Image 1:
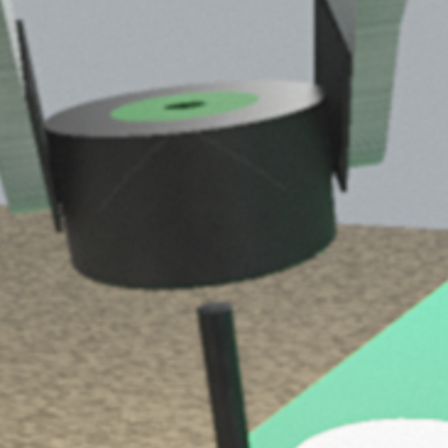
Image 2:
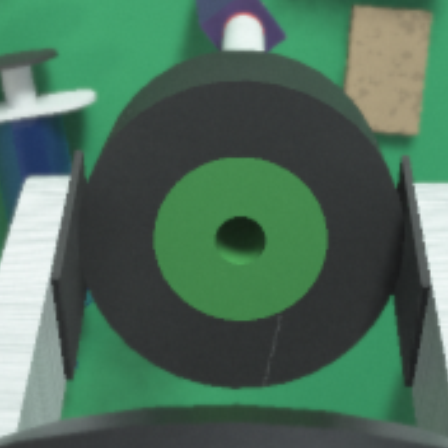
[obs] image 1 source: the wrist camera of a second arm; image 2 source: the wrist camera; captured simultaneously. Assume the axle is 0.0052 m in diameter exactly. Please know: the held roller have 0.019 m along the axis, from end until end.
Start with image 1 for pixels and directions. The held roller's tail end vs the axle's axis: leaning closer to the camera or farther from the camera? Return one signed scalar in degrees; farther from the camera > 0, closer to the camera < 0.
0
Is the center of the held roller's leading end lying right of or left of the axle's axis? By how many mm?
0.1 mm left
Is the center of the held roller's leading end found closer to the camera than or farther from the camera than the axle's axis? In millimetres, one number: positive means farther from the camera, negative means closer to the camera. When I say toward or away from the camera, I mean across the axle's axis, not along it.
+1.3
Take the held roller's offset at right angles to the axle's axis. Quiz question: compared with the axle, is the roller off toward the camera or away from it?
Away from it
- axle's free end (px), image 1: (214, 307)
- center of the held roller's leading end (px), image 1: (205, 248)
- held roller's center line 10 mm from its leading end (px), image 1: (195, 175)
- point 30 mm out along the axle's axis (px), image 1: (182, 81)
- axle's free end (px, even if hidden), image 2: (241, 179)
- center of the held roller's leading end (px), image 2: (241, 188)
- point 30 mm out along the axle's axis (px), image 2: (239, 261)
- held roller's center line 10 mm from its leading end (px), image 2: (240, 214)
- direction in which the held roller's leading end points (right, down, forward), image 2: [0.03, -0.25, 0.97]
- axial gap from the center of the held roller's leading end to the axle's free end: 8.0 mm
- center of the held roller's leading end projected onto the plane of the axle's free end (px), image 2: (241, 170)
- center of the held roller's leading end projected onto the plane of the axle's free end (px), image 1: (213, 305)
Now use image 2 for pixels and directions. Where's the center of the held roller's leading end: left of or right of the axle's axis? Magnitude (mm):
0.0 mm
